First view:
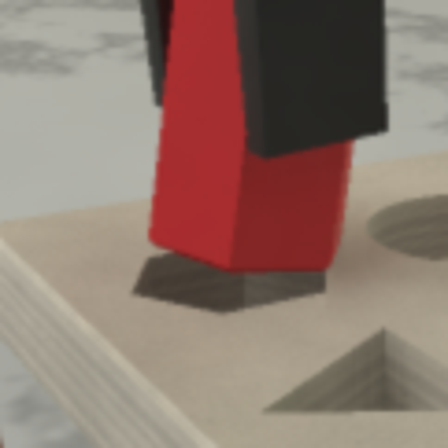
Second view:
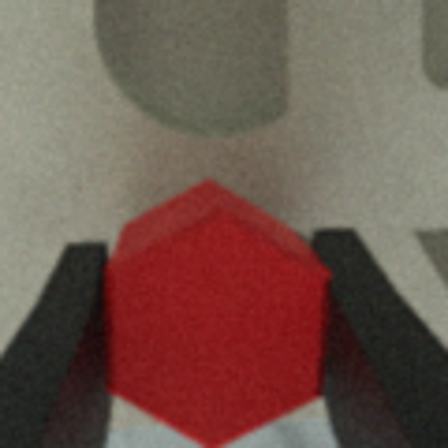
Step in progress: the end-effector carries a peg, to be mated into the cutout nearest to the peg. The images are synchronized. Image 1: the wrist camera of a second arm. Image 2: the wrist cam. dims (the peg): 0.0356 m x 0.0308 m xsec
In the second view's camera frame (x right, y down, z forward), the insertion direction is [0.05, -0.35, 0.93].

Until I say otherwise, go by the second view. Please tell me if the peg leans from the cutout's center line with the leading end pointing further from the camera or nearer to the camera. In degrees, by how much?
9° further

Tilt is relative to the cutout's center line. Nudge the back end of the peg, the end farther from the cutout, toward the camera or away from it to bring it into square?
Away from it

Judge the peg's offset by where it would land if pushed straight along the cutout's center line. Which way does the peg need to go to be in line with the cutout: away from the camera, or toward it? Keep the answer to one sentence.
It needs to go away from the camera.

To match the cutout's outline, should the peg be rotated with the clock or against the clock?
against

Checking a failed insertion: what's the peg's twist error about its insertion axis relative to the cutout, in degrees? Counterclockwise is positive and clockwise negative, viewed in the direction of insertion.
-5°

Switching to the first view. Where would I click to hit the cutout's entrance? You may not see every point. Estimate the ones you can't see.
x=233, y=274

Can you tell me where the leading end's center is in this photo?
x=246, y=246

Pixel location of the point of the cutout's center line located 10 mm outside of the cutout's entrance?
x=231, y=218

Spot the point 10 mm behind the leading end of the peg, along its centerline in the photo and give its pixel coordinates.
x=253, y=191

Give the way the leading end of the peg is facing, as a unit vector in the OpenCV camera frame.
[-0.14, 0.97, 0.19]

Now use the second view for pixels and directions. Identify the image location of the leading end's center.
x=205, y=273

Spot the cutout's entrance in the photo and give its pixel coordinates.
x=229, y=290

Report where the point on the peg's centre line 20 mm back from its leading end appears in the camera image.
x=209, y=295

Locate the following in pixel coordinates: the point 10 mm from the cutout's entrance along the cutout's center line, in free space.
x=231, y=309

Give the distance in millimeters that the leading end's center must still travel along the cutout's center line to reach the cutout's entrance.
2.8 mm

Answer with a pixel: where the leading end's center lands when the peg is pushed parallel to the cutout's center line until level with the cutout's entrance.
x=205, y=268

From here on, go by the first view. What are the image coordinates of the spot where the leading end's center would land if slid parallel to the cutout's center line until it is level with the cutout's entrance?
x=247, y=262

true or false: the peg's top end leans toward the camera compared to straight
false

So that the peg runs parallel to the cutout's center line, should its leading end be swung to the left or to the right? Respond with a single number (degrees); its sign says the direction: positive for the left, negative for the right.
-8
